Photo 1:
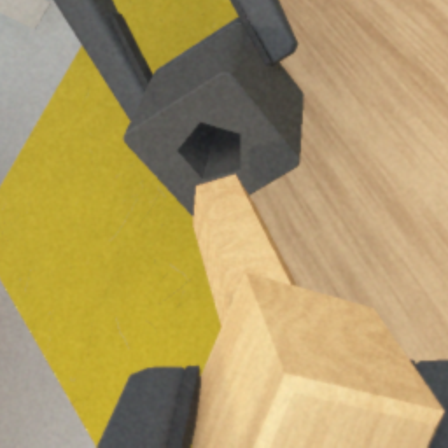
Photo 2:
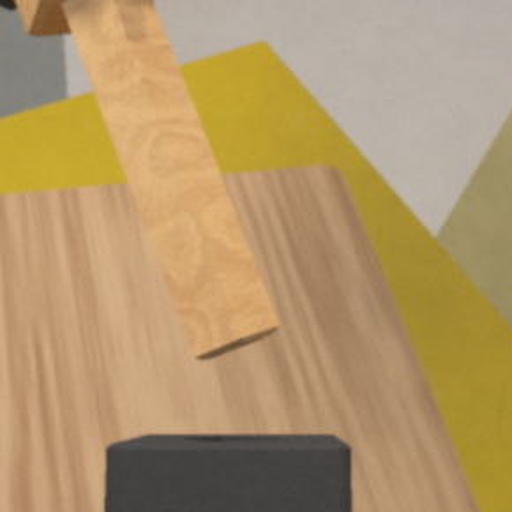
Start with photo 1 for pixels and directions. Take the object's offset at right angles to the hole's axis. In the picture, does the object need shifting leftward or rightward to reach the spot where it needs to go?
It needs shifting leftward.

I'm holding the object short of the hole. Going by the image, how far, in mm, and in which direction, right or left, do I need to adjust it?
4 mm, left

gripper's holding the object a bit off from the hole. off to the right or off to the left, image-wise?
to the right

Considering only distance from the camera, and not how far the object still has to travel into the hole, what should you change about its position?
Move it closer to the camera

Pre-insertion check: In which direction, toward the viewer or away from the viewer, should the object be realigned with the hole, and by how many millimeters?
Toward the viewer, 3 mm

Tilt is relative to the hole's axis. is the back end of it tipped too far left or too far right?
right

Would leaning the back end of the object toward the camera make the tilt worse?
Yes

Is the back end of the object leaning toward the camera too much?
Yes
